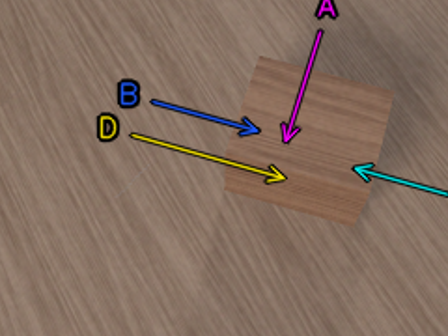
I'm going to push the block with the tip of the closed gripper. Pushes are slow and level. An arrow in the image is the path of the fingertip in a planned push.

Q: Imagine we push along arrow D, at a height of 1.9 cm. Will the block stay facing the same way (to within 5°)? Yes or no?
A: No
